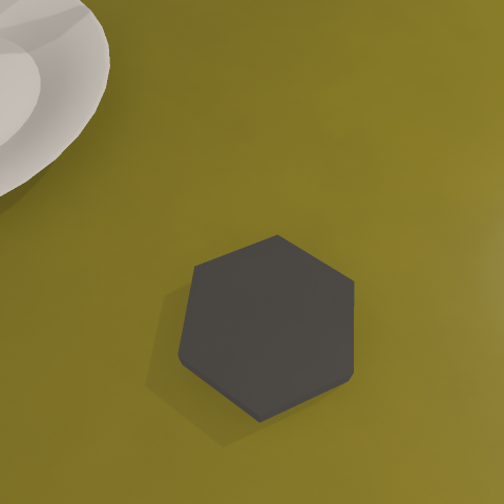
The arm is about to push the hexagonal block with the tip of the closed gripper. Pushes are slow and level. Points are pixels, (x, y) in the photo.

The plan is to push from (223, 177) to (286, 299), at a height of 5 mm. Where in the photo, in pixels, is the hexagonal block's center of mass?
(269, 322)

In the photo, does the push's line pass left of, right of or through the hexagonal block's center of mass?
Right of it

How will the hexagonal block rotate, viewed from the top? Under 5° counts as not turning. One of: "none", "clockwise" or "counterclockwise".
clockwise
